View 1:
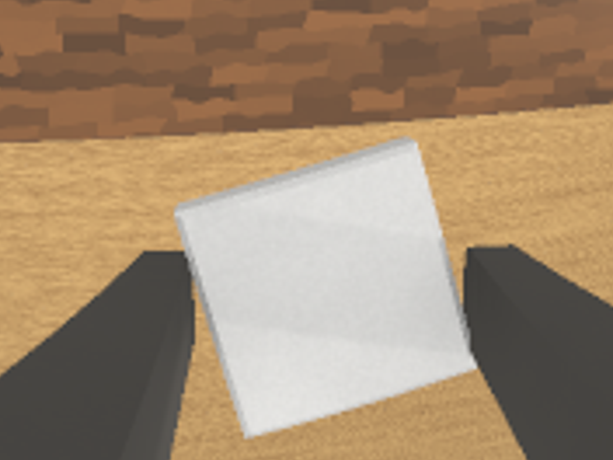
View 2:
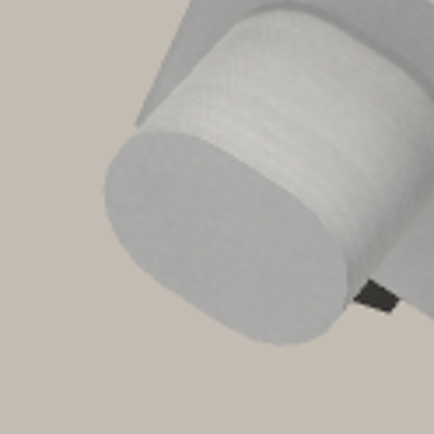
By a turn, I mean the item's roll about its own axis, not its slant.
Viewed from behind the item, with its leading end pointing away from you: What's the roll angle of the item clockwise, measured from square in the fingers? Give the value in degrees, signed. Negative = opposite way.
-16
